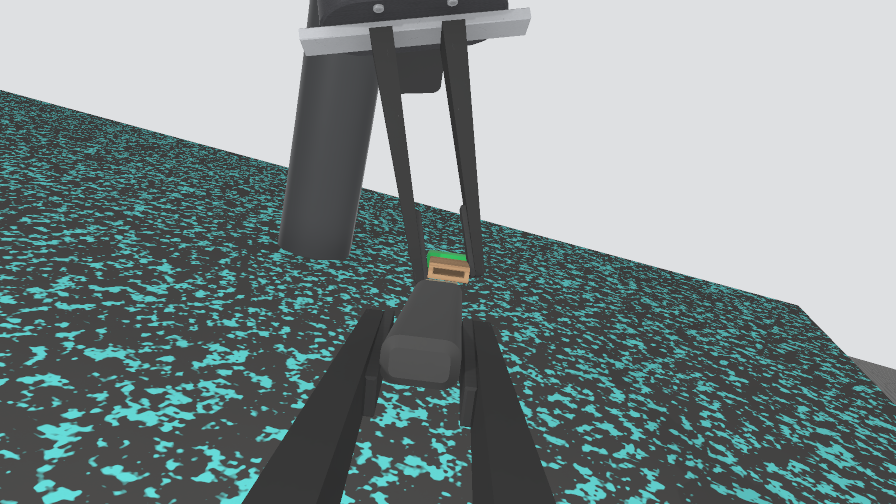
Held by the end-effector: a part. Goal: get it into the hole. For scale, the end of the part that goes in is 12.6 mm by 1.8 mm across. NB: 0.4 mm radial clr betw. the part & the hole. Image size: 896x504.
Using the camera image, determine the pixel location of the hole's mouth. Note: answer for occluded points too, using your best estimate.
(448, 272)
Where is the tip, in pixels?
(441, 281)
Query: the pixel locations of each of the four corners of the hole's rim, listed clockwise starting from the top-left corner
(433, 267), (464, 272), (463, 278), (432, 273)
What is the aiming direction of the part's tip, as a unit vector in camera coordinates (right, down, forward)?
[0.03, -0.07, 1.00]
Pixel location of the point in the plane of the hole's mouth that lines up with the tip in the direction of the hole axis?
(441, 272)
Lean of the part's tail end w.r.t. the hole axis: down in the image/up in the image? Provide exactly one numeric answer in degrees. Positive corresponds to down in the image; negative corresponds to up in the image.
-2
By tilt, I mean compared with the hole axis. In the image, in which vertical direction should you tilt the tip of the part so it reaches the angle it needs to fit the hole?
Up
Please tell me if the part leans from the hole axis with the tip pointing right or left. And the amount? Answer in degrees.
right, 2°
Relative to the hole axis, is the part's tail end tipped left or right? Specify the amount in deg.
left, 2°
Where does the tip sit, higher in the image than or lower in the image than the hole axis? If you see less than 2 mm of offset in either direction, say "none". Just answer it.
none
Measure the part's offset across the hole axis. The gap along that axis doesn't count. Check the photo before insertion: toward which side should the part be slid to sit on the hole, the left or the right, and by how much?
The right, 3.0 mm
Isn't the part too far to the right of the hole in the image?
No
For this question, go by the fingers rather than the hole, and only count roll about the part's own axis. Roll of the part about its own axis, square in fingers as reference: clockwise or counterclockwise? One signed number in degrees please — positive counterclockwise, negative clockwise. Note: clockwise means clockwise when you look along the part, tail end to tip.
0
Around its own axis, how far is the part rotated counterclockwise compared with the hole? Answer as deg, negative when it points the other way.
2
